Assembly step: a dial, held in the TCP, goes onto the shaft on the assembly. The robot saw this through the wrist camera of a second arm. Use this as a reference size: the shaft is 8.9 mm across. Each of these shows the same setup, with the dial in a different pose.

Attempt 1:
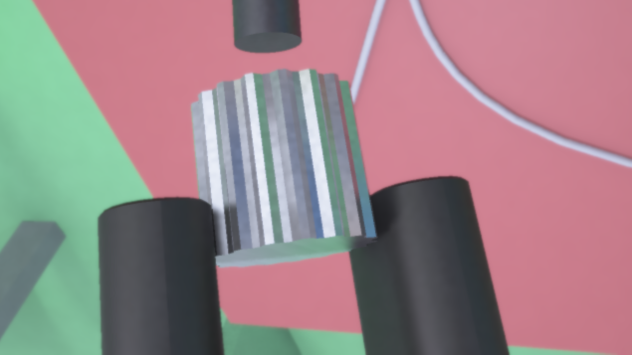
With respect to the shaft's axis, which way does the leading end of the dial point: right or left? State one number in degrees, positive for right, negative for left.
-4

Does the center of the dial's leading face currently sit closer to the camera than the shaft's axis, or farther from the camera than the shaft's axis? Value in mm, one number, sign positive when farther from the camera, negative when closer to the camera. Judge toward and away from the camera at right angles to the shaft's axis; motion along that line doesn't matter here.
0
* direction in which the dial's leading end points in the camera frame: [-0.14, -0.93, 0.36]

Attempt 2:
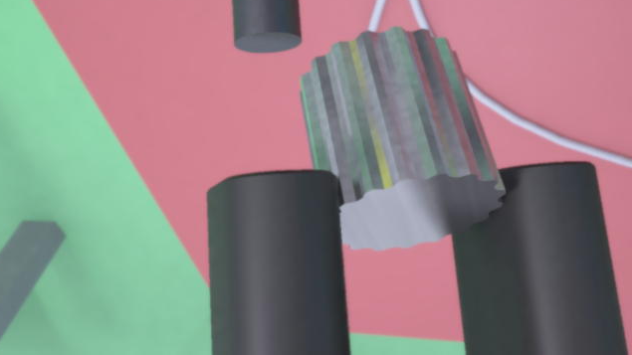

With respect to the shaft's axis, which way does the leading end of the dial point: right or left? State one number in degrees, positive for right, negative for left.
-6
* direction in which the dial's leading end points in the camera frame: [-0.14, -0.82, 0.56]

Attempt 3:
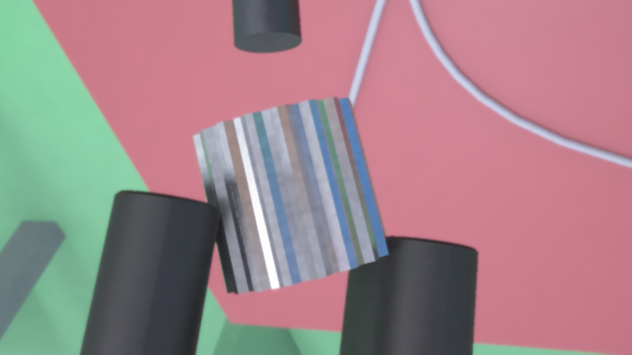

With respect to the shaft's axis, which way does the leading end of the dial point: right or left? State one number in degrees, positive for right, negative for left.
-10

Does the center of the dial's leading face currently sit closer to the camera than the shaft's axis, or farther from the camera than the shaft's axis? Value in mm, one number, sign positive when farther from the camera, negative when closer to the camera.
0
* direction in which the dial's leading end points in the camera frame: [-0.24, -0.96, 0.17]

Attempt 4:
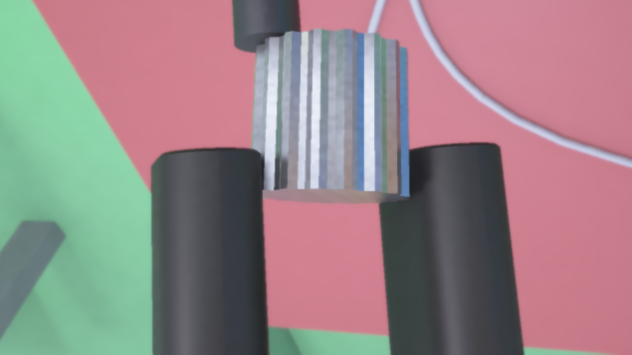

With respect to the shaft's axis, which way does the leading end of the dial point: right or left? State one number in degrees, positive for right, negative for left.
5

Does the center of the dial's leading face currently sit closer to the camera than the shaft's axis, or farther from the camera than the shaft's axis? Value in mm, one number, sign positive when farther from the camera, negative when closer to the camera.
3
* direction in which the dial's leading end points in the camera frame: [0.03, -0.97, 0.25]

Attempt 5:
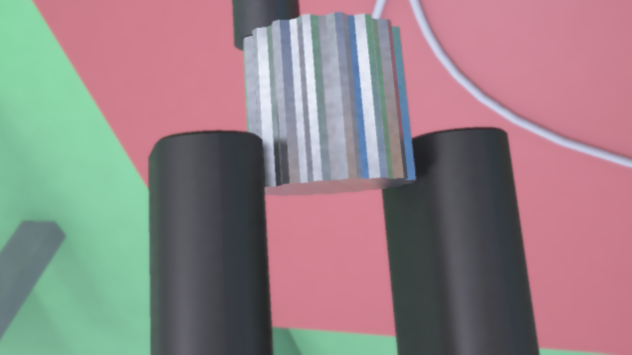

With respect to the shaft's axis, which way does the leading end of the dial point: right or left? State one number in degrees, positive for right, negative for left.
0

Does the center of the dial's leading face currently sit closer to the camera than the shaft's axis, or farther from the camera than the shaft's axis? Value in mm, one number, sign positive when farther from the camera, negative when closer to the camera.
0
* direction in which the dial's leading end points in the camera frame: [-0.06, -0.97, 0.24]

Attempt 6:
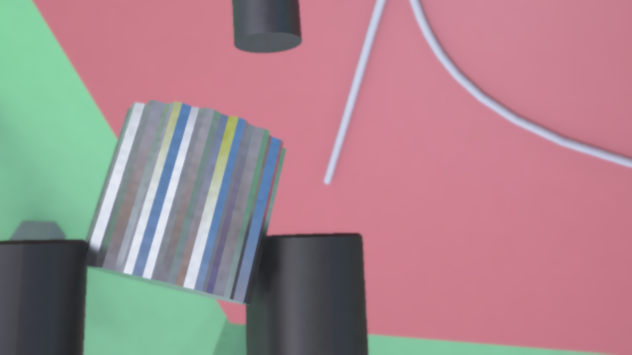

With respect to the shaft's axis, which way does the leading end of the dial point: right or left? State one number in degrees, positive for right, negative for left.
16

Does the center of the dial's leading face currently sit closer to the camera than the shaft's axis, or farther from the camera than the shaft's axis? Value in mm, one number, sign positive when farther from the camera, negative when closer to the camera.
1
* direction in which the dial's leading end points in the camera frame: [0.21, -0.91, 0.35]

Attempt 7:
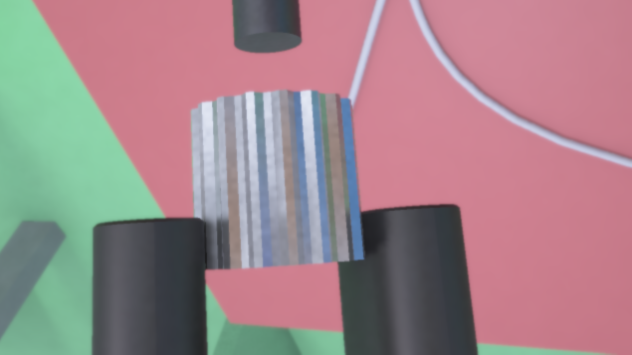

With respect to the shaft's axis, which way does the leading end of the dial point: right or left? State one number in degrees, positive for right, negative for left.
0

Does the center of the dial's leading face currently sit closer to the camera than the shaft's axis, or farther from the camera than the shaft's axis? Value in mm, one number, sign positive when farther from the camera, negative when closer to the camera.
0
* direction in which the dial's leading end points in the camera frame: [-0.06, -0.97, 0.24]
